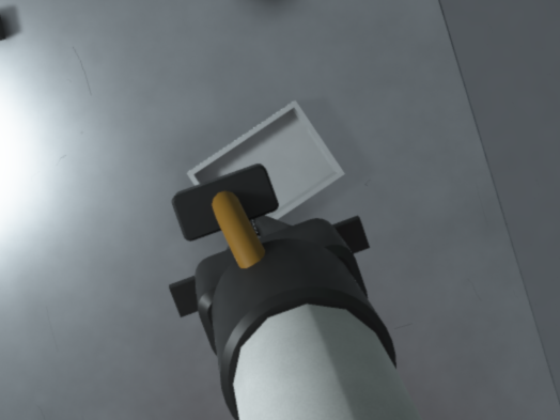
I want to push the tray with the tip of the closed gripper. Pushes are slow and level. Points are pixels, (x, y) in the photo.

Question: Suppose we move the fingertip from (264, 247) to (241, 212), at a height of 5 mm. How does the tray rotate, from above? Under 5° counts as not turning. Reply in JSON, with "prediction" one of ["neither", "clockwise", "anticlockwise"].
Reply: {"prediction": "clockwise"}
